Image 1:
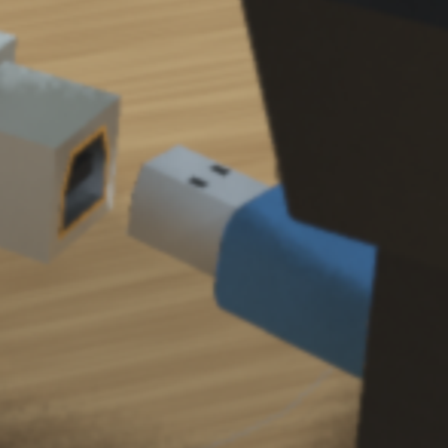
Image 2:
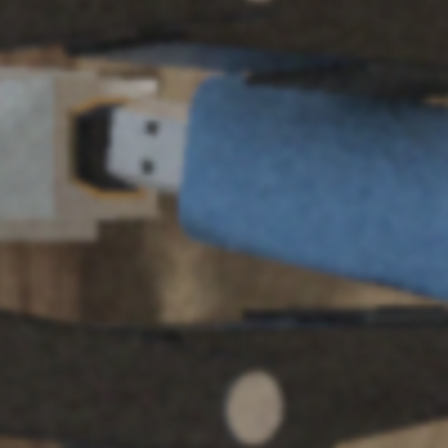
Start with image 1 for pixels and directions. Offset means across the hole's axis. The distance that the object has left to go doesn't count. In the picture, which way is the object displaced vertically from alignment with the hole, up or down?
Up
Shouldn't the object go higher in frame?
No
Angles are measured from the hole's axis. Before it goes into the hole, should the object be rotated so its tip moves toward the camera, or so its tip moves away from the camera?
It should be rotated so its tip moves toward the camera.
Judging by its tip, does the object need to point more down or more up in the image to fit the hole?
down
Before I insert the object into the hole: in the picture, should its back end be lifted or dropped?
Lifted
